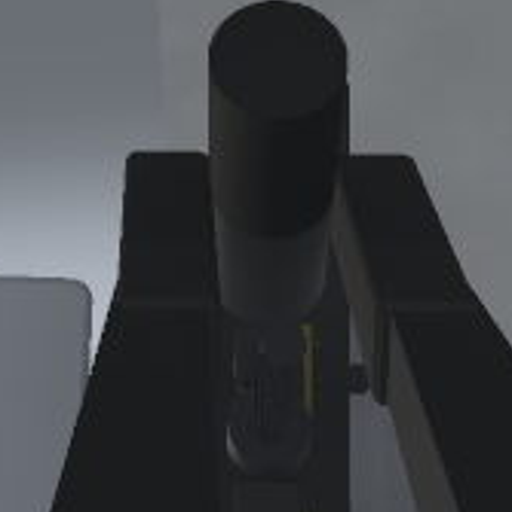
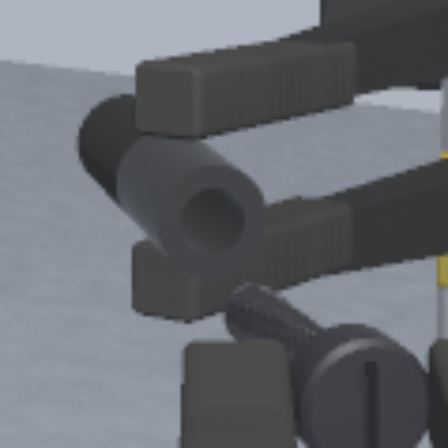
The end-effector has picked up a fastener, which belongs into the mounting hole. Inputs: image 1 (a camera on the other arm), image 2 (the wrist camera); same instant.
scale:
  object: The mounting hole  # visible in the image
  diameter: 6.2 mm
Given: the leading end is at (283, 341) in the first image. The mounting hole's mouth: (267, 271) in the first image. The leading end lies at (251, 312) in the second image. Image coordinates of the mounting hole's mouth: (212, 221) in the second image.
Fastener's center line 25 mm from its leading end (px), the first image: (268, 431)
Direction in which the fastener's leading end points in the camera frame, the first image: [0.01, -0.63, -0.78]
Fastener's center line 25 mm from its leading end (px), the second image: (356, 398)
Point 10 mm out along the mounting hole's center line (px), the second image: (242, 248)
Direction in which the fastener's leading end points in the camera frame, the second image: [-0.26, -0.06, 0.96]
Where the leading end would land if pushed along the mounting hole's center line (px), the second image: (183, 244)
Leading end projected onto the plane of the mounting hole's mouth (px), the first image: (290, 244)
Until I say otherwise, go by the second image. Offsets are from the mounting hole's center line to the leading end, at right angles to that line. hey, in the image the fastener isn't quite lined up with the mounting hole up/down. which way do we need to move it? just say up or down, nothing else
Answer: up
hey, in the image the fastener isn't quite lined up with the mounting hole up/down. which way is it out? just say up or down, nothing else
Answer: down
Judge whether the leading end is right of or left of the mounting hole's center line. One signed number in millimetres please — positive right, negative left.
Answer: -3
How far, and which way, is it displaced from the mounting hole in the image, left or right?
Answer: 3 mm left
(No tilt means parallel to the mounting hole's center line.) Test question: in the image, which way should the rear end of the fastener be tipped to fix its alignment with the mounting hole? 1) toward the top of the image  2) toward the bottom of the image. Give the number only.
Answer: 2
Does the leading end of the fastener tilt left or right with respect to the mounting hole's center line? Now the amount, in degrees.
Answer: Left, 0.6°
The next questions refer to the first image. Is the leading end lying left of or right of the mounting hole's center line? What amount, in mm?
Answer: Right, 2 mm
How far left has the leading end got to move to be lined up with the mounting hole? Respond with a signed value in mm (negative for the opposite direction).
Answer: 2
